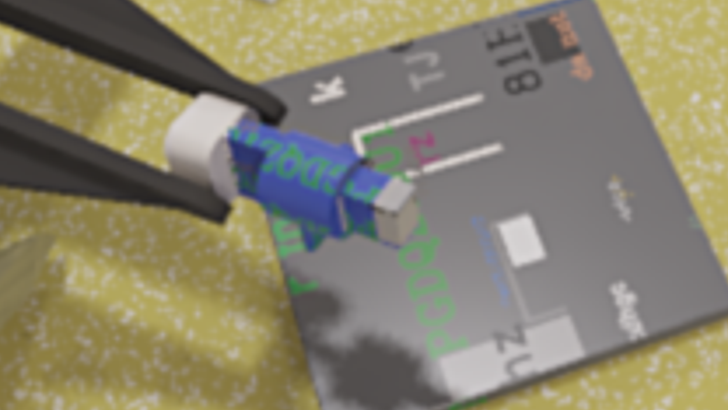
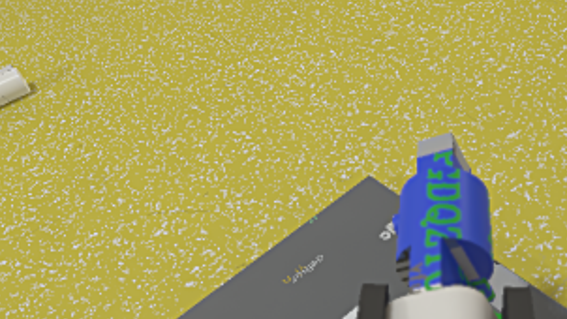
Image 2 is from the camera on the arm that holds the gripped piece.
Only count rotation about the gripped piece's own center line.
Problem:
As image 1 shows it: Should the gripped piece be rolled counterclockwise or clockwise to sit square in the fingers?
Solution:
counterclockwise
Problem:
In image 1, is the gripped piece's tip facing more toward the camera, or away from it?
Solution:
toward
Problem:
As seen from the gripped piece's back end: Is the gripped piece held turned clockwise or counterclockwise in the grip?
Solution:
counterclockwise
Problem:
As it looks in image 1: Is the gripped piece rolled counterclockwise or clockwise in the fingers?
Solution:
clockwise
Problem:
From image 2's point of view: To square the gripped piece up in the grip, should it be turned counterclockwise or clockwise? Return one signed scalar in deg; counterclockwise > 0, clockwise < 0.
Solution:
-21
